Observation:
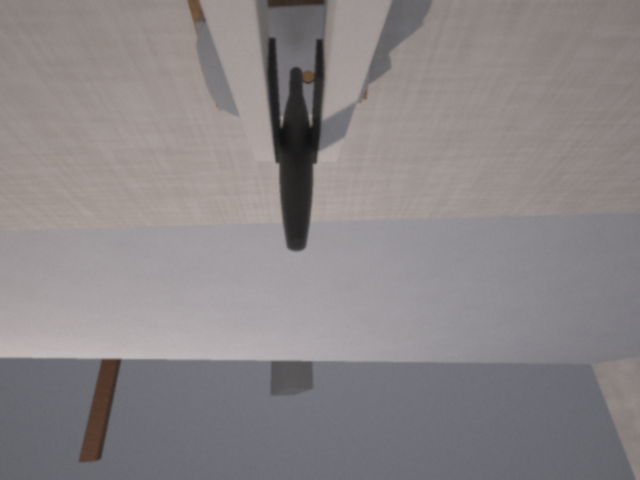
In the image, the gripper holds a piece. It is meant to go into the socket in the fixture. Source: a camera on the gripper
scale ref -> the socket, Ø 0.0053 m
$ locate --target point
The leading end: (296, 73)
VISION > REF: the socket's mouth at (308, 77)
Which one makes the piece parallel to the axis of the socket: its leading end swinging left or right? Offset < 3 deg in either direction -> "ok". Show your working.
Leading end at (296, 73)
50 mm back along its center line: (296, 161)
If it were straight, that would be at (296, 161)
The difference has a component of 0.0 px right
At about 3.86 px/mm, that's 0.0 / 3.86 = 0.0 mm
Its back end leans asin(0.0 / 50) = 0° that way
So: ok
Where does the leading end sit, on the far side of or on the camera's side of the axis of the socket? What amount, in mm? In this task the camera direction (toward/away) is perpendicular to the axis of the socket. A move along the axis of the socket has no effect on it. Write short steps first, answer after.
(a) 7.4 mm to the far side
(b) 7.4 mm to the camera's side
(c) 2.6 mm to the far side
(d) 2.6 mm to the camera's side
Leading end at (296, 73), socket at (308, 77)
Gap along the axis ≈ 12.6 mm
Pushed straight in, it lands at (296, 57)
Its miss has a component of 19.7 px towards the camera
Scale that way ≈ 2.67 px/mm
Offset = 19.7 / 2.67 = 7.4 mm
So: b
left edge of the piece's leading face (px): (289, 73)
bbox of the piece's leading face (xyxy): [289, 66, 302, 79]
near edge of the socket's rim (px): (308, 70)
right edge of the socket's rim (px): (314, 77)
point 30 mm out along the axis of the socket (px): (310, 119)
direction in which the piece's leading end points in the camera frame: [-0.04, -0.76, 0.64]
